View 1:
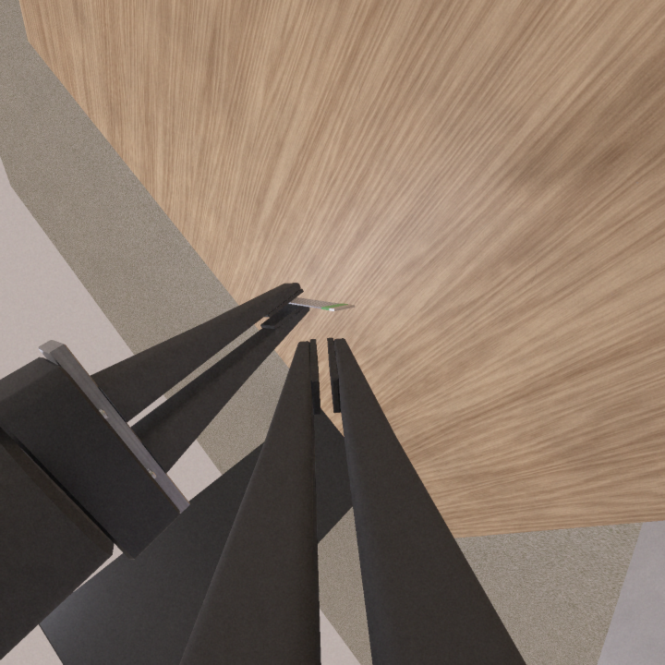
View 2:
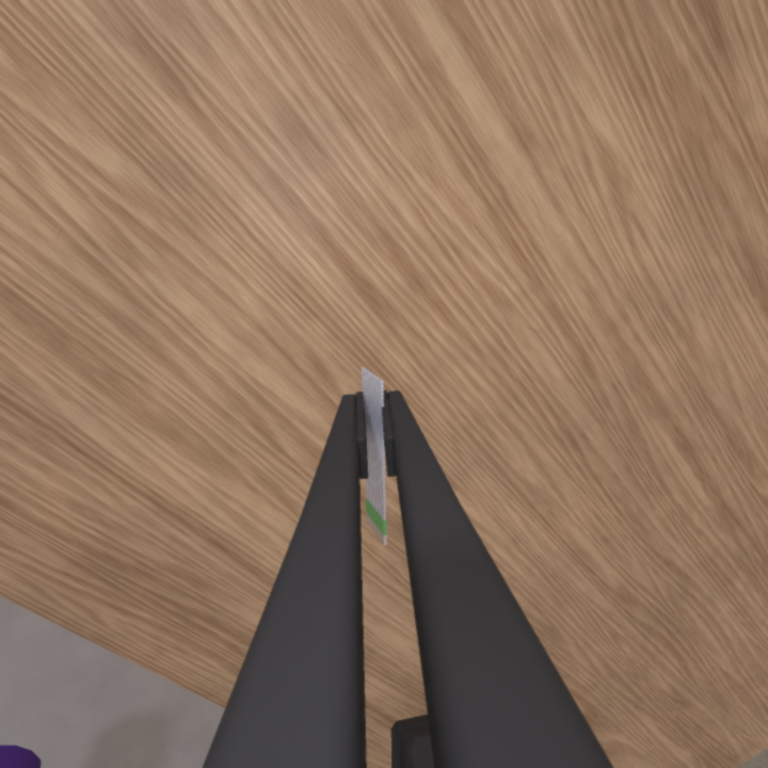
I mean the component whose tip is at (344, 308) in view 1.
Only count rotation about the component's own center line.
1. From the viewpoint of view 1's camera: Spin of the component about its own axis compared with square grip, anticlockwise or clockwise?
clockwise
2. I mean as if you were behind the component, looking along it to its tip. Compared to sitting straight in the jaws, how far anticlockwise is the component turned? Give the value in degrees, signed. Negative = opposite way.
+23
